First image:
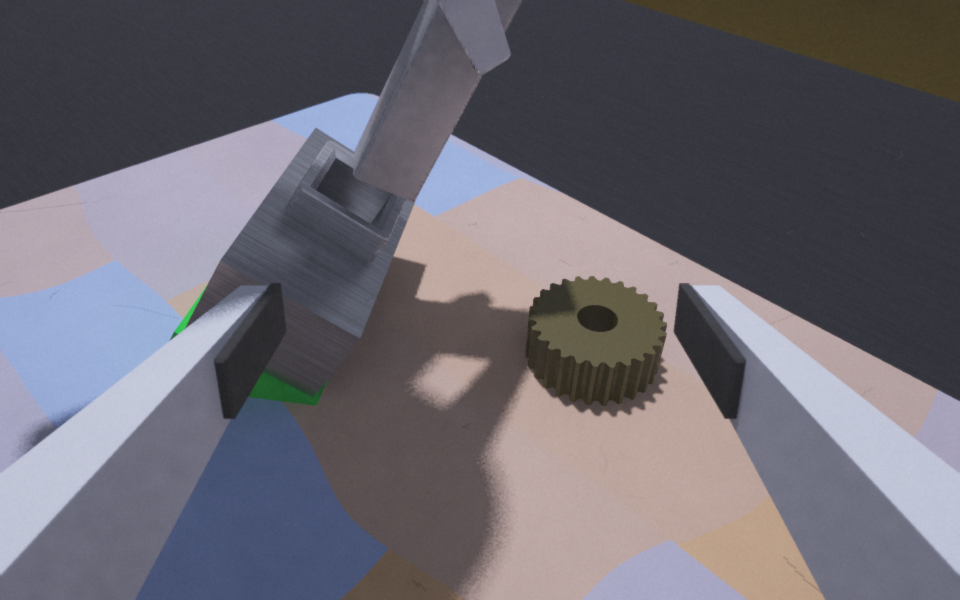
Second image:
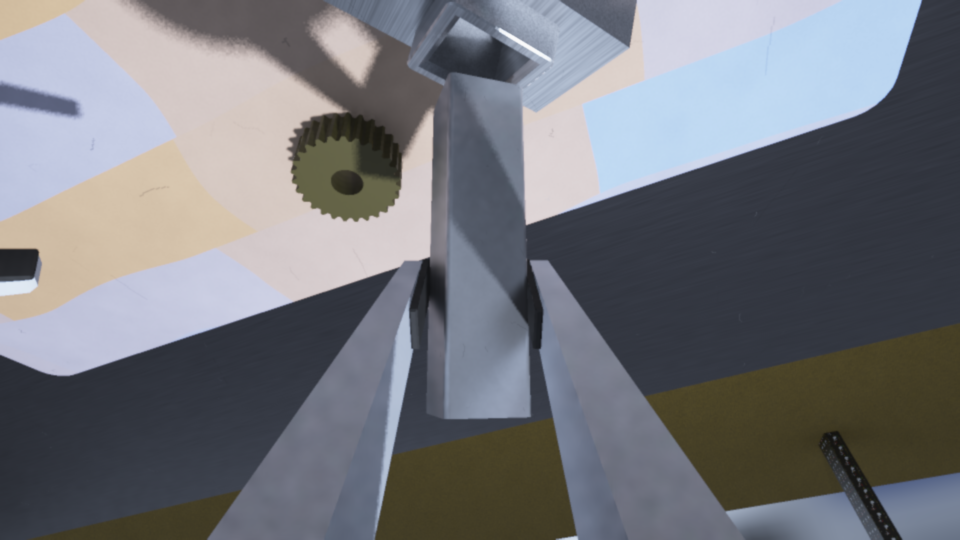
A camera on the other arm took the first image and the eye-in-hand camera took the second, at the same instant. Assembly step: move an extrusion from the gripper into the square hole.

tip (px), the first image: (384, 175)
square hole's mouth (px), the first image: (357, 187)
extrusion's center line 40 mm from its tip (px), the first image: (443, 57)
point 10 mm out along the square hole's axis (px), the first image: (372, 164)
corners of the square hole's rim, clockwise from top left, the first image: (338, 153), (394, 188), (378, 224), (317, 186)
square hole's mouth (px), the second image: (476, 65)
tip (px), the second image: (475, 100)
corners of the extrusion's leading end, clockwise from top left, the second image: (449, 71), (524, 86), (497, 125), (432, 114)
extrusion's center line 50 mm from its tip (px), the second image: (475, 279)
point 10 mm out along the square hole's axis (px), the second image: (468, 98)
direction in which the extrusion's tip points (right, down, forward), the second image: [0.00, -0.97, 0.23]
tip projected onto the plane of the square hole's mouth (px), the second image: (480, 80)
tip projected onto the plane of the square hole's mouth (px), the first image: (374, 189)
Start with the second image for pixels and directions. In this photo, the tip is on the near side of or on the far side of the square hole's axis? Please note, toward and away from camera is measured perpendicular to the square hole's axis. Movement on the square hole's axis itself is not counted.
far side
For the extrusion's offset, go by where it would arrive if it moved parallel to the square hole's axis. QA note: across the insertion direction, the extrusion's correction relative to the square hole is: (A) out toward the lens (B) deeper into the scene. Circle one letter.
A
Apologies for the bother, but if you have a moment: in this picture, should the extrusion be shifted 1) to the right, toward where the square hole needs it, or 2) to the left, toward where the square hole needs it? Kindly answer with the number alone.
2
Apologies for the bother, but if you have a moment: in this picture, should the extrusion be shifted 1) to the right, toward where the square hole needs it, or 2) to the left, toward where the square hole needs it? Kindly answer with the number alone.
2
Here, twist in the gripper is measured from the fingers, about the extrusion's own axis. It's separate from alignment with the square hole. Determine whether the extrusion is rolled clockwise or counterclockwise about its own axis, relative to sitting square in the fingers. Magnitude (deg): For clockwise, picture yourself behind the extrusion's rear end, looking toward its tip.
clockwise, 17°
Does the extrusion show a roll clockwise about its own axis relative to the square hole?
no
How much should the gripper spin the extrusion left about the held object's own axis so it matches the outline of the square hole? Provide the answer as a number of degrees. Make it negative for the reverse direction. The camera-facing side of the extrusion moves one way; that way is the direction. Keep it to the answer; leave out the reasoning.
-11
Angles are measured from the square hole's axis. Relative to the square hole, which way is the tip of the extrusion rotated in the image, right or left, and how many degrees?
Left, 12 degrees
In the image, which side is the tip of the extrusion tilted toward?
Left
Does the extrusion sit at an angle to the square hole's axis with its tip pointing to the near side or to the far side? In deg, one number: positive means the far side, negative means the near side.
2
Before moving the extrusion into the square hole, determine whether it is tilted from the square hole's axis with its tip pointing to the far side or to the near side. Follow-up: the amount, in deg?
far side, 2°
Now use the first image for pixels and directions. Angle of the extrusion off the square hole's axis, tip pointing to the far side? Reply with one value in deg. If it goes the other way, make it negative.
-10
